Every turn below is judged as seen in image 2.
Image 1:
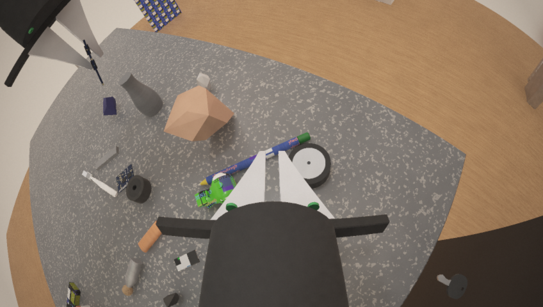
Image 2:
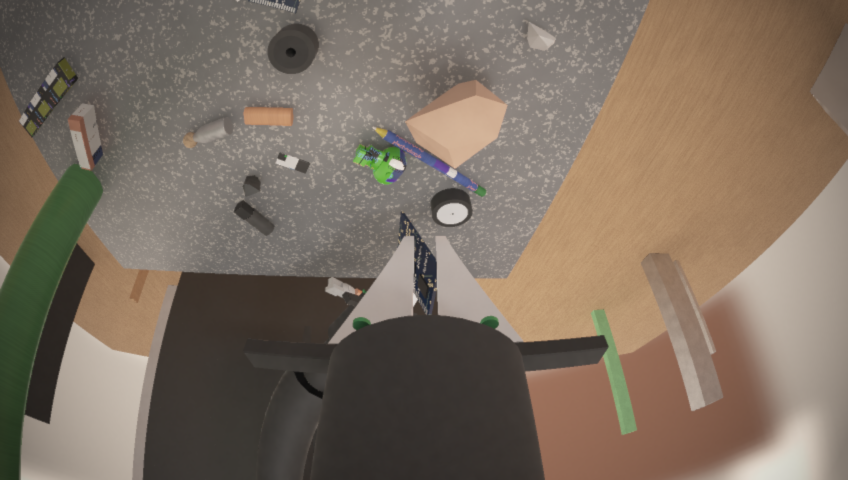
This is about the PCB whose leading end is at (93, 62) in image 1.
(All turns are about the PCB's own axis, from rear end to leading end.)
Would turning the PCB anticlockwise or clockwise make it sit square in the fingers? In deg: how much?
Clockwise, 24°
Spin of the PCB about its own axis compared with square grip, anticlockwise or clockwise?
Anticlockwise
